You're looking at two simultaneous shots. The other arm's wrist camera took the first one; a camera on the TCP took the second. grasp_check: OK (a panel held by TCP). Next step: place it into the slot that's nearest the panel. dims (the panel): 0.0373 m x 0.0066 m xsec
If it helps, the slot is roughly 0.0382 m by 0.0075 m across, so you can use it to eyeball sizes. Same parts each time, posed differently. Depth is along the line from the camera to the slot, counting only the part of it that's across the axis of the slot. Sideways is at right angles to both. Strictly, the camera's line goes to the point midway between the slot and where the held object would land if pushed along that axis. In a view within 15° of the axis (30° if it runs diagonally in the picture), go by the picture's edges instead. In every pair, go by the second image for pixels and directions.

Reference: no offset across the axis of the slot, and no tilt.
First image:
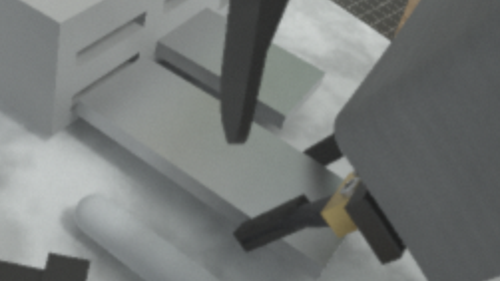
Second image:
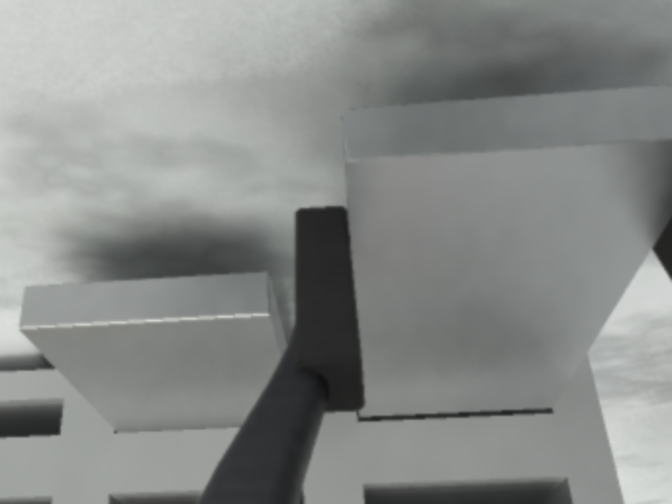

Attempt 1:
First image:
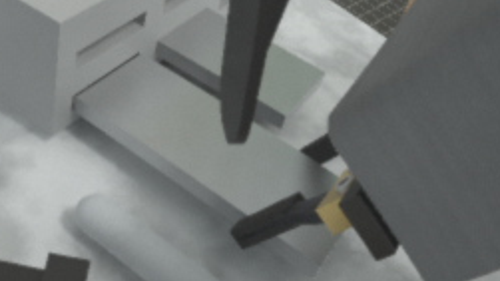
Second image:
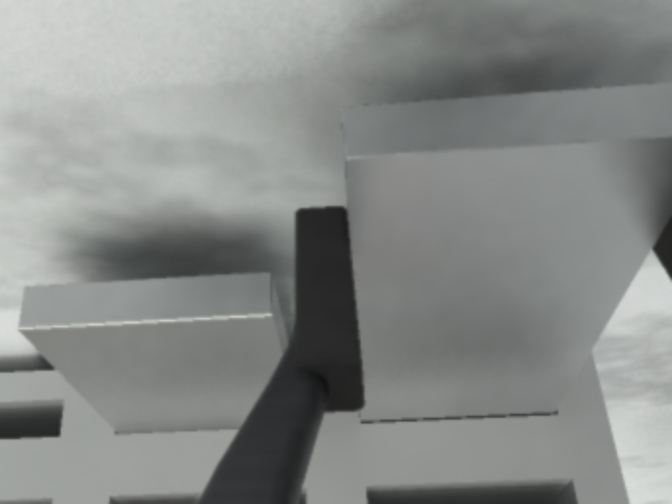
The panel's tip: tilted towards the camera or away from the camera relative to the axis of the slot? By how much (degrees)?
Towards, 1°
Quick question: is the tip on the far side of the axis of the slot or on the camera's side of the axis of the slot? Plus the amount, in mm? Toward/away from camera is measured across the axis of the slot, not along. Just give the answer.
Camera's side, 0.3 mm
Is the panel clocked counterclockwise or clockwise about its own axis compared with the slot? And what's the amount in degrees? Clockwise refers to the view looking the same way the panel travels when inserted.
0°
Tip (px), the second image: (454, 399)
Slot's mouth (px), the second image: (455, 399)
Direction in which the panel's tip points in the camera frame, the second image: [0.11, 0.60, 0.79]

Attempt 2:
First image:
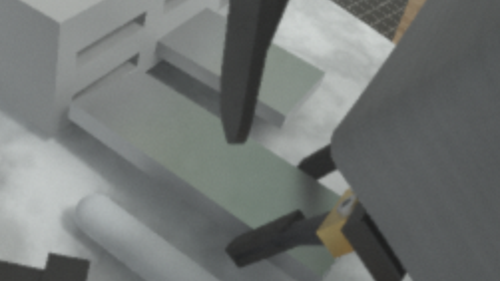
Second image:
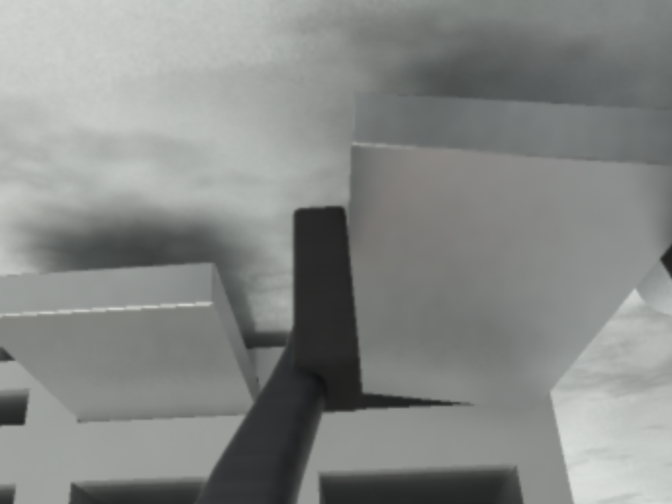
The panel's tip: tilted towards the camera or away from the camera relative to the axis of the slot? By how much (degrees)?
Away, 1°
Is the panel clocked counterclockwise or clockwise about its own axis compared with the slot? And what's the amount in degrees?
Clockwise, 8°
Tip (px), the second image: (437, 383)
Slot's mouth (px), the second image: (406, 388)
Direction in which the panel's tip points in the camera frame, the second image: [0.07, 0.56, 0.82]
